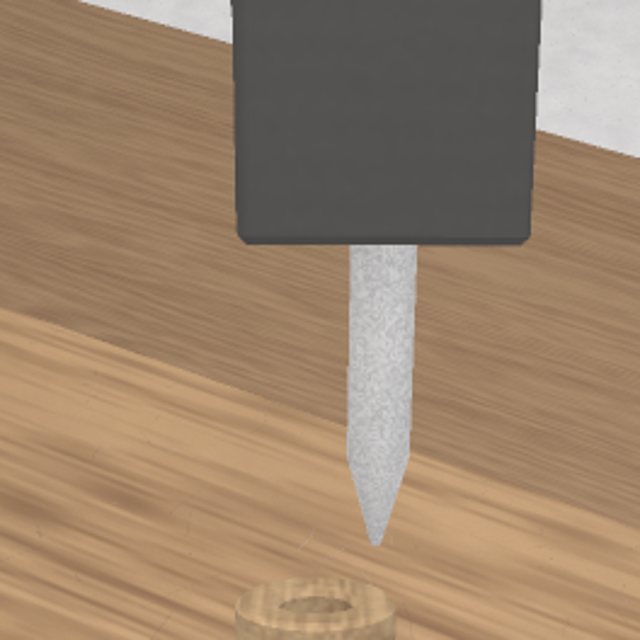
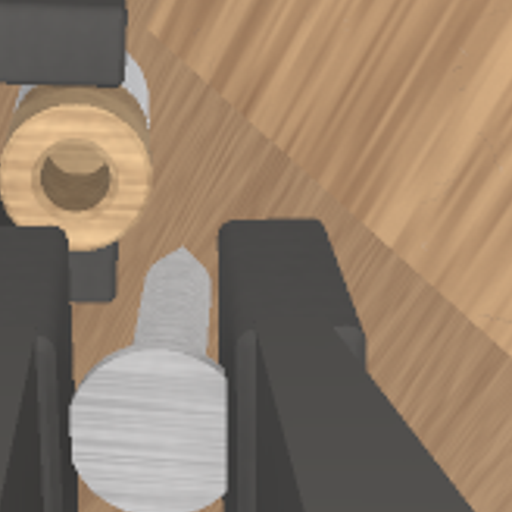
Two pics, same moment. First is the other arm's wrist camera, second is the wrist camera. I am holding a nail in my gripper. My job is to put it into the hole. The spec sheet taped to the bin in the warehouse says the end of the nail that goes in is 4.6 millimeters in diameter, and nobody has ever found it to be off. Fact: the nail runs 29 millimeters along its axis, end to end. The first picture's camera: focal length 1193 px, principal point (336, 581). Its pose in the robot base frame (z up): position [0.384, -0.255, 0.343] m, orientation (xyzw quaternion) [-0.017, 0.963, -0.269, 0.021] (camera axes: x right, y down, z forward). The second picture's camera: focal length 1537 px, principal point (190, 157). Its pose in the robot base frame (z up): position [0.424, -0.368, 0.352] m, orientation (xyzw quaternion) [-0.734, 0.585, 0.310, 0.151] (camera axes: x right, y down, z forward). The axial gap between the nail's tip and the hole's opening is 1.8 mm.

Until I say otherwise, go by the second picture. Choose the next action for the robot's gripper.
Swing the nail's rear end 5° to the right, pivoting on its tip. Move the nail 7.8 mm to the left and 4.8 mm toward the viewer. Then push it straight in.

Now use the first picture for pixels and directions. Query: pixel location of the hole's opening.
(315, 599)

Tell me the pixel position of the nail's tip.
(375, 544)

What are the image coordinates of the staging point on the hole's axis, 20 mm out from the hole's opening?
(316, 302)

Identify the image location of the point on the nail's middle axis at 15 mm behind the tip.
(381, 344)

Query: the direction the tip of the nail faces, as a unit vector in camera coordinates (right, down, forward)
[-0.02, 0.93, 0.37]

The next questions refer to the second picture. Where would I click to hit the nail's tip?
(182, 251)

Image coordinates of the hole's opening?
(75, 180)

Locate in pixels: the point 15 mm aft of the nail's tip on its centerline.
(171, 334)

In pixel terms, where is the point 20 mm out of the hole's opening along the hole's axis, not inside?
(64, 281)

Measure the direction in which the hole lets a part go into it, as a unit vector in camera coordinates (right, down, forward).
[-0.04, -0.28, 0.96]

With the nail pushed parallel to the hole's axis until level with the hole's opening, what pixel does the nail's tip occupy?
(181, 243)

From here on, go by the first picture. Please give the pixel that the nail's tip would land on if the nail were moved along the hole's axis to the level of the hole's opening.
(375, 566)
